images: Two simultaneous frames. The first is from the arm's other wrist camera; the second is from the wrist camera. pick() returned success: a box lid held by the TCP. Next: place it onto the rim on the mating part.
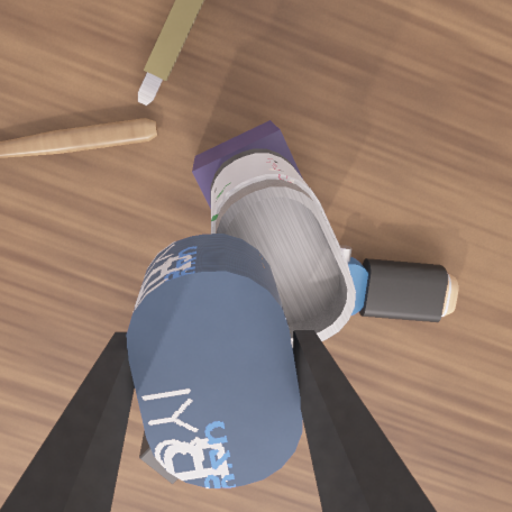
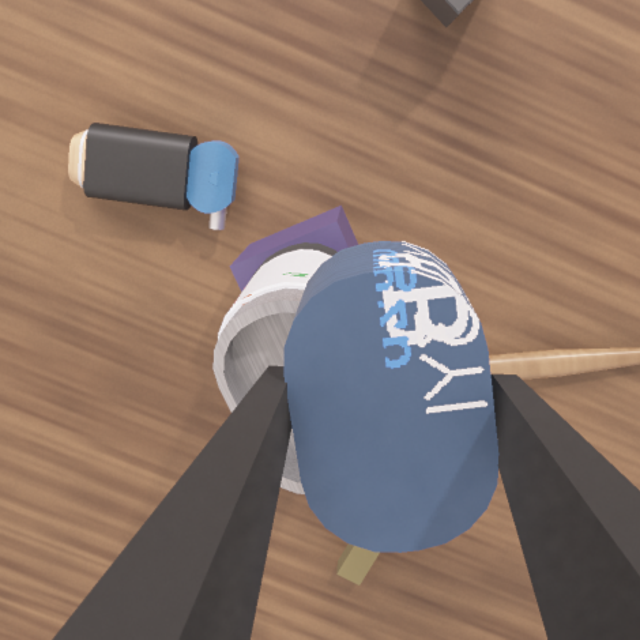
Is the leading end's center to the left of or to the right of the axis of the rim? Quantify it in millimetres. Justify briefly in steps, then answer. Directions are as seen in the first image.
Leading end at (215,327), rim at (286,269)
Gap along the axis ≈ 7.7 mm
Pushed straight on, it lands at (215,314)
Its miss has a component of 77.5 px to the left
Scale that way ≈ 3.6 px/mm
Offset = 77.5 / 3.6 = 21.5 mm
So: left, 21.5 mm
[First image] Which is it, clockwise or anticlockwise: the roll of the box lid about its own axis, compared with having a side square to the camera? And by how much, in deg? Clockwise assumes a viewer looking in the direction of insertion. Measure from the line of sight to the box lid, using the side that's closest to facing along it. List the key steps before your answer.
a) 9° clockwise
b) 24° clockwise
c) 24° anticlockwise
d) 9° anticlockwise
Across its leading end, its midline runs from (150,338) to (281,316)
Square to the camera, that would run from (149,328) to (281,326)
So it's rolled about 9° anticlockwise
So: d
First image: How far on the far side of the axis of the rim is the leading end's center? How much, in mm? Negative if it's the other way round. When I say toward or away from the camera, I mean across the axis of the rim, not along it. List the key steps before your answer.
The first image: leading end at (215,327), rim at (286,269)
The second image: leading end at (388,361), rim at (298,400)
Let g be the gap along the axis, d the offset away from the first image's camera, and s the offset to the right in the first image
s ≈ -21.5 mm
In the first image it looks 8.1 mm out along the axis: 0.38 g + 0.91 d + 0.17 s = 8.1
In the second image it looks -11.9 mm out along the axis: 0.42 g - 0.85 d + 0.32 s = -11.9
Solving: g = 7.7 mm, d = 9.7 mm
So: 9.7
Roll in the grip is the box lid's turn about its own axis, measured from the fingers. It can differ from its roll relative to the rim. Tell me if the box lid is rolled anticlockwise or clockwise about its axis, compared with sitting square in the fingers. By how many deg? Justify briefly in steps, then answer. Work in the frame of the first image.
Across its leading end, its midline runs from (150,338) to (281,316)
Square in the fingers, that would run from (149,328) to (281,326)
So it's rolled about 9° anticlockwise
So: anticlockwise, 9°
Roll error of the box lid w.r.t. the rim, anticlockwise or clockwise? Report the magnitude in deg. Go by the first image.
clockwise, 16°
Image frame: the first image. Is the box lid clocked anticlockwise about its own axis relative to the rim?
no
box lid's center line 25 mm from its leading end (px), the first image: (216,380)
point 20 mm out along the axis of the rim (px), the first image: (297,300)
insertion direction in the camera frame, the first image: [0.00, -0.20, 0.98]
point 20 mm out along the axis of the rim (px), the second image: (288,442)
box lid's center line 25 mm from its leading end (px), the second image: (392,413)
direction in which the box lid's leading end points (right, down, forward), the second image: [0.00, -0.17, 0.98]
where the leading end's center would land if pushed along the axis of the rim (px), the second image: (387,348)
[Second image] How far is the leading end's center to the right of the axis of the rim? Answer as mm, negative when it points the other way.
18.9
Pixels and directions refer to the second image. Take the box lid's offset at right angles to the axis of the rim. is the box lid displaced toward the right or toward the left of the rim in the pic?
toward the right
